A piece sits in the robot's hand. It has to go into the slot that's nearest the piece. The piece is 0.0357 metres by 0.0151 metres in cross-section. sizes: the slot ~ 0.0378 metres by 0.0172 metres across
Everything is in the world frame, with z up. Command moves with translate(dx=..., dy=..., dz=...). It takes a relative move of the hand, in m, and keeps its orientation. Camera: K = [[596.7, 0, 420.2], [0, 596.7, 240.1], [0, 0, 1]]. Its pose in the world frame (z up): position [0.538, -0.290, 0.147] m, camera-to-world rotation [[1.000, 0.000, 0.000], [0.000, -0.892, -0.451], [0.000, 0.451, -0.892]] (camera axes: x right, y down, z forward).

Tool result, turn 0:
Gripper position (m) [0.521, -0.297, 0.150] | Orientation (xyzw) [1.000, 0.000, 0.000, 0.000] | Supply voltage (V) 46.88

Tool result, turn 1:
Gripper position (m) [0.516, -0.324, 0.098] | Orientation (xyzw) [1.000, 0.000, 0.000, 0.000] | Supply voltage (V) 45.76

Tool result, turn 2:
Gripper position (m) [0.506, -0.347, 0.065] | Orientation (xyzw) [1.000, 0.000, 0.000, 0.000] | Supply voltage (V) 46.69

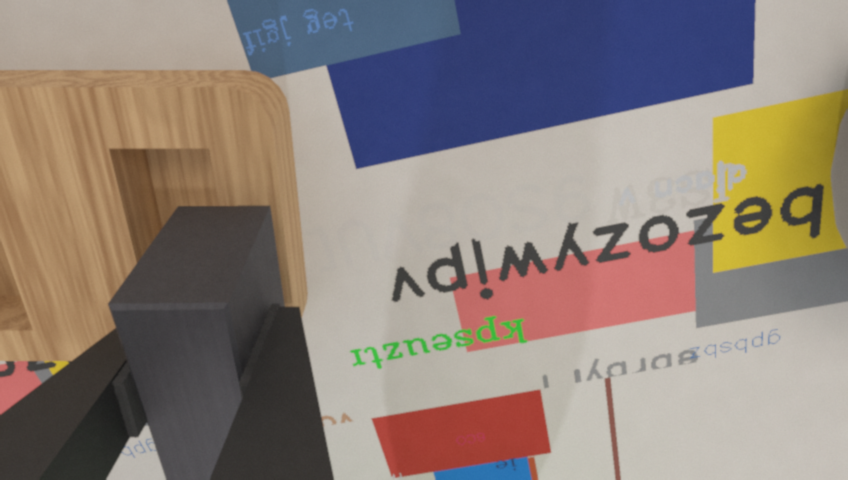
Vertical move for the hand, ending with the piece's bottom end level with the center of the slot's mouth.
translate(dx=0.000, dy=0.000, dz=-0.007)
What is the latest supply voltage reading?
46.69 V
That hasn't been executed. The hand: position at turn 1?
[0.516, -0.324, 0.098]
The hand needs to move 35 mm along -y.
translate(dx=0.000, dy=-0.035, dz=0.000)
